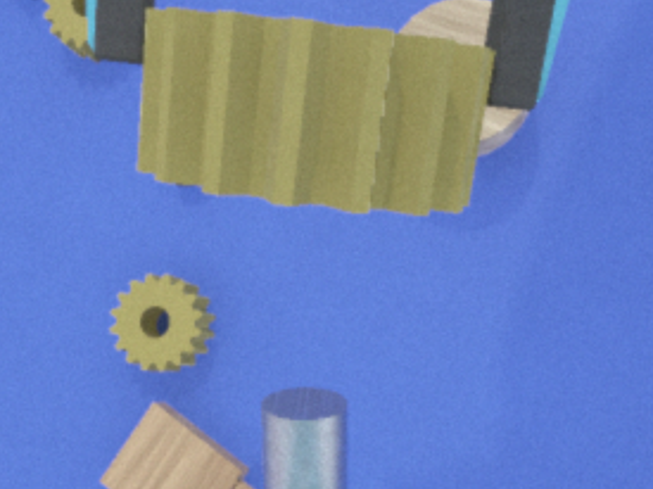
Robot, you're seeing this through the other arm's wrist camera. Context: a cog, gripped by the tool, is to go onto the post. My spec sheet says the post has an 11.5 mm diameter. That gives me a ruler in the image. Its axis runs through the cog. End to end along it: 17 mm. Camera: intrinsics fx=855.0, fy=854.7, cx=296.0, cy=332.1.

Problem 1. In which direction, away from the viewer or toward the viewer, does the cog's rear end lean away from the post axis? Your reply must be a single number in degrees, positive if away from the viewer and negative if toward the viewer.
+1

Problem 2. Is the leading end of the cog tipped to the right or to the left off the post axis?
left

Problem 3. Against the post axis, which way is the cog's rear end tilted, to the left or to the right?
right

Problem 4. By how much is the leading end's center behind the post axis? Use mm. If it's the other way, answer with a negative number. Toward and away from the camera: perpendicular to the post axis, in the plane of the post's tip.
-5.1

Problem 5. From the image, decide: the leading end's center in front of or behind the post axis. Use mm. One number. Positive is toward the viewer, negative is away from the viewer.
+5.1

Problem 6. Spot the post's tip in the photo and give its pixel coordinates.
[304, 403]

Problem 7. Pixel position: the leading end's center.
[303, 184]

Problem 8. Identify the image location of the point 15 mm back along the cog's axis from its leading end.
[319, 48]

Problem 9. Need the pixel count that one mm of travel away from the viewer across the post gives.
2.9

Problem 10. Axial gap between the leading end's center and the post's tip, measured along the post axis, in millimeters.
29.3 mm

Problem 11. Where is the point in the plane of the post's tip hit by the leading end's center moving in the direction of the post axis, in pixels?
[305, 418]

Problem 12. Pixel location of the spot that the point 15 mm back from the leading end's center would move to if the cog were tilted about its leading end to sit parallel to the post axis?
[302, 47]
